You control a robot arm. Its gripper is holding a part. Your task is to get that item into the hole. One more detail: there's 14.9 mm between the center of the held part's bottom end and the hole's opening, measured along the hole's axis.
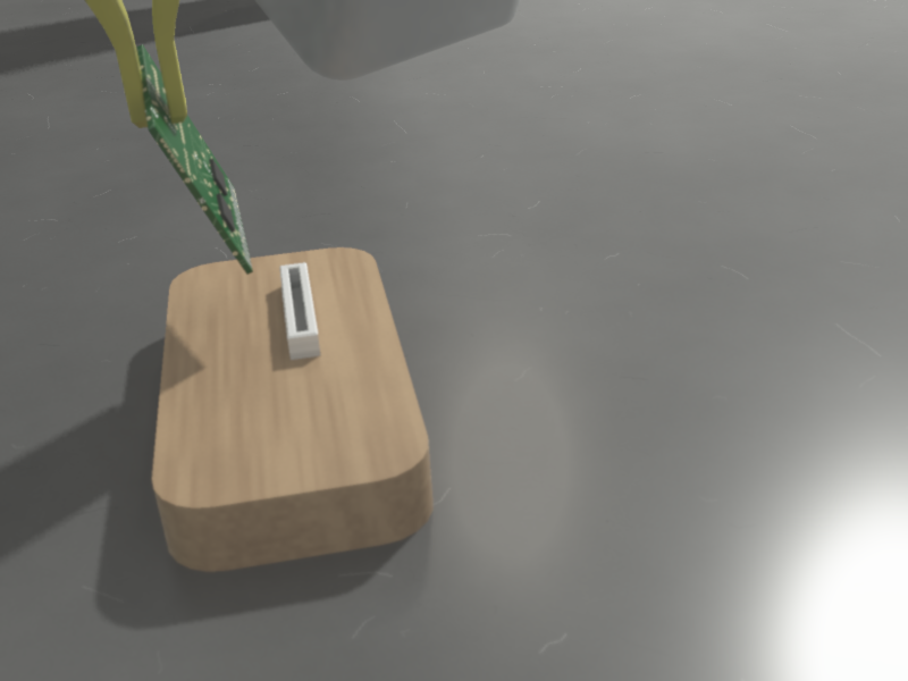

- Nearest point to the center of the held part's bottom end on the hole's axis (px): (289, 241)

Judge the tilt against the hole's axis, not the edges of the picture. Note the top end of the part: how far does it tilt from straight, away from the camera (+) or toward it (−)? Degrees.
-17°

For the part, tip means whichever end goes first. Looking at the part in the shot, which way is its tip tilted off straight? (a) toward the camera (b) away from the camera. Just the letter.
b

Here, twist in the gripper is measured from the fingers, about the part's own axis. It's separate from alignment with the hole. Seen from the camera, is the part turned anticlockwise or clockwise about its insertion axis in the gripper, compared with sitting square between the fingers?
Anticlockwise

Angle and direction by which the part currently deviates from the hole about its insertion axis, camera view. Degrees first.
2° counterclockwise

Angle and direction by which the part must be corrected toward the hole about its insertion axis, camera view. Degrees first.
2° clockwise
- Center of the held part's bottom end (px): (240, 229)

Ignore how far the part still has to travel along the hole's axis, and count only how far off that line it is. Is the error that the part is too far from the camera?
Yes

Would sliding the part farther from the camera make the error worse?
Yes
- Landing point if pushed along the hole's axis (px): (249, 284)
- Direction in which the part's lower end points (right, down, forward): [0.30, 0.61, 0.74]
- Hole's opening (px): (297, 297)
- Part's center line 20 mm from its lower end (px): (201, 170)
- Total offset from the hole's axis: 15.4 mm
